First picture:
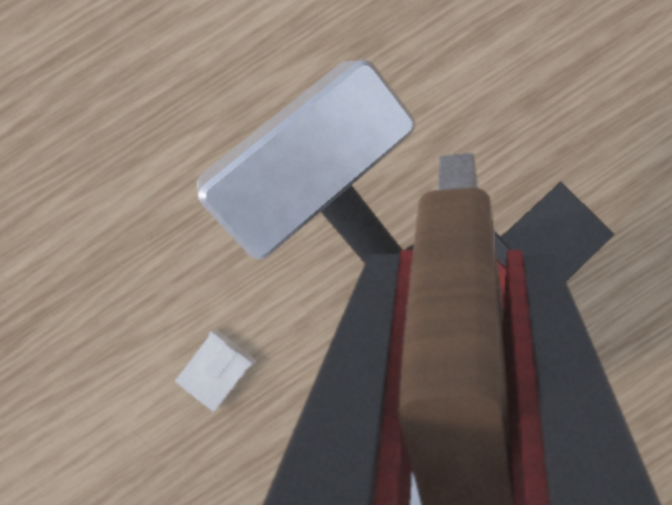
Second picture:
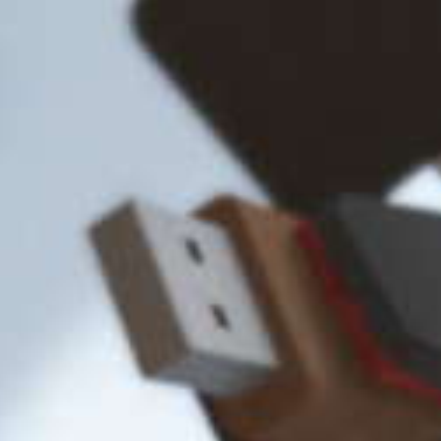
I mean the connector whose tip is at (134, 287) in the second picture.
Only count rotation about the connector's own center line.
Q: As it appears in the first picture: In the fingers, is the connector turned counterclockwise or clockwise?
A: counterclockwise
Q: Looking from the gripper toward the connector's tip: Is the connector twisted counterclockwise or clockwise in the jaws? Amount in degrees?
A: counterclockwise, 7 degrees
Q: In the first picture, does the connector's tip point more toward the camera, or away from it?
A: away
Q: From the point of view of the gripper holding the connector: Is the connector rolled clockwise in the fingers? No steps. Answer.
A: no
